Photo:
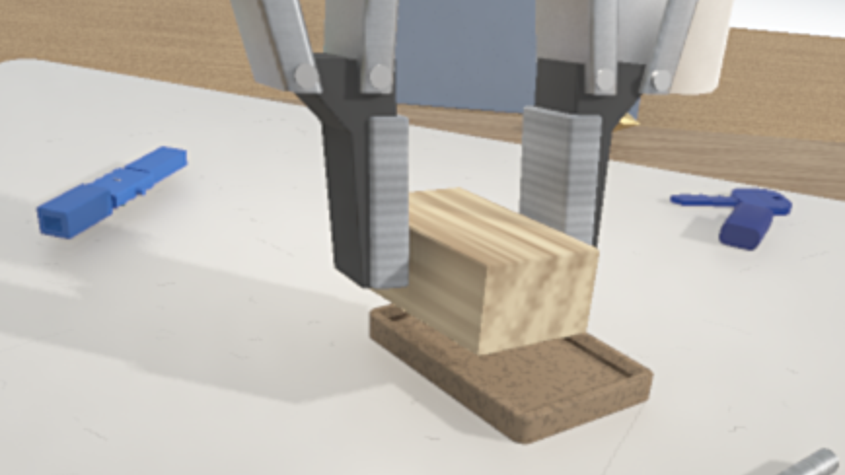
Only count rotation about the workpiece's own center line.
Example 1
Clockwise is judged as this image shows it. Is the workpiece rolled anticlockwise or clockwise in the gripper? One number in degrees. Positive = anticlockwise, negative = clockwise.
+13
